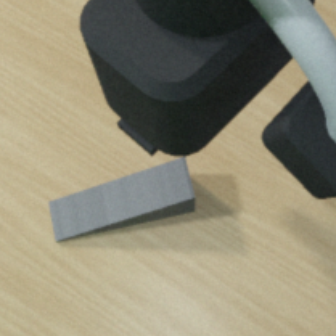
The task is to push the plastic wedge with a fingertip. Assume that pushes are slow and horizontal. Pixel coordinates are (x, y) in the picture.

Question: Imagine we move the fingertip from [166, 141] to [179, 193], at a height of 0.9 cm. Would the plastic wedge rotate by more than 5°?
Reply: Yes

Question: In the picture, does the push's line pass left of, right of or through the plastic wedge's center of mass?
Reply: Right of it

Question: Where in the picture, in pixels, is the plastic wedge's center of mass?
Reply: [139, 198]

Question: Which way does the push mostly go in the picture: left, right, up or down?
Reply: down
